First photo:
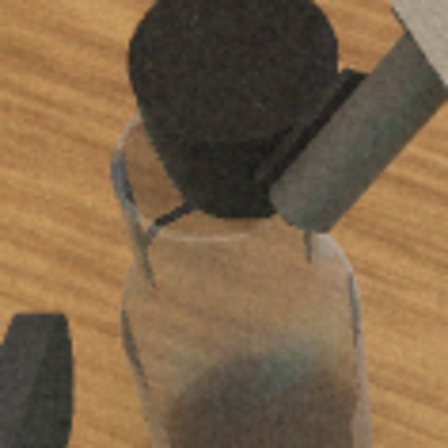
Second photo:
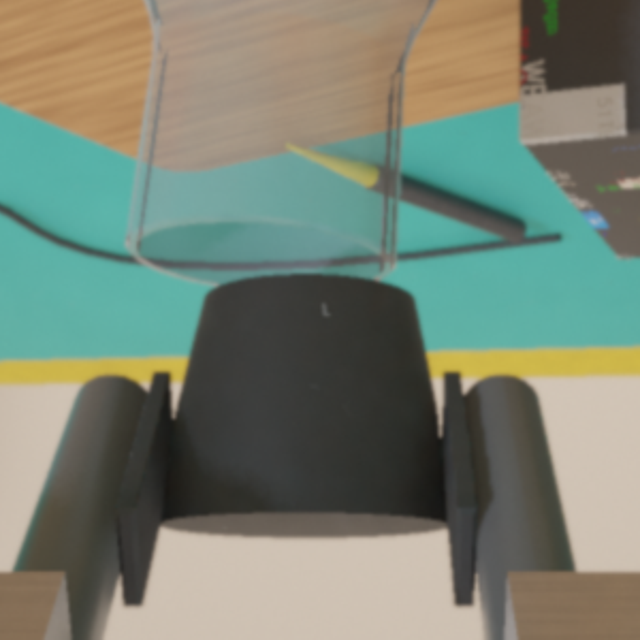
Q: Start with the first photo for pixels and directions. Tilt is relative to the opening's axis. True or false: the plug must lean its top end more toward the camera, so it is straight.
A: False
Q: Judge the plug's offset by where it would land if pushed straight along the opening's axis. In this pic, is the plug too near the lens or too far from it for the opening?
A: Too near
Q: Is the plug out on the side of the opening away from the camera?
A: No
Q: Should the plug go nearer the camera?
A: No
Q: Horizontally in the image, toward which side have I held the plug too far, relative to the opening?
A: The right.
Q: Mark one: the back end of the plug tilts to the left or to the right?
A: right
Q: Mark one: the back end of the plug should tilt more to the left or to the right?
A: left
